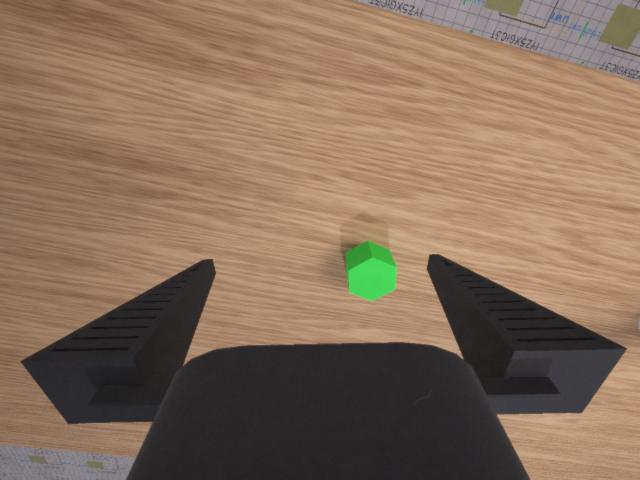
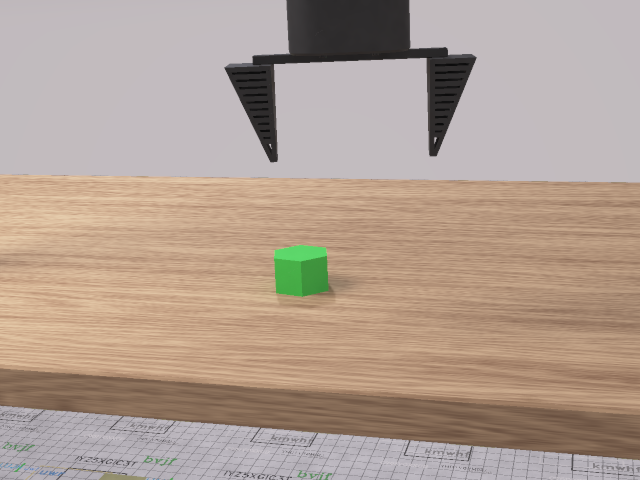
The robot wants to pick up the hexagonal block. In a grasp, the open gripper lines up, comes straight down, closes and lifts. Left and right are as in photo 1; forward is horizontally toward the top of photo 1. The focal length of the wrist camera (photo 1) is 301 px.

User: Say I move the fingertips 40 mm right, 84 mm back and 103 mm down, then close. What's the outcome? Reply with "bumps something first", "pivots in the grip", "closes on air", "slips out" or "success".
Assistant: success

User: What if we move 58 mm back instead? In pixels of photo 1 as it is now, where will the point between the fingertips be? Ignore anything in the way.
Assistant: [320, 346]

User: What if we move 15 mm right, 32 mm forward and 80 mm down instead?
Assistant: [342, 155]

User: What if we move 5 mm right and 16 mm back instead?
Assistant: [330, 289]

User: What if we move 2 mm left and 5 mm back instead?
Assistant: [317, 272]

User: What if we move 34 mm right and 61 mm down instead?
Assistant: [371, 212]

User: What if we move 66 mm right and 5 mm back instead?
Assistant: [454, 271]

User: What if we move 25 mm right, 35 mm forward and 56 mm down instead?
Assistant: [362, 161]

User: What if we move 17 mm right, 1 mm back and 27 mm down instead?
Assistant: [349, 239]
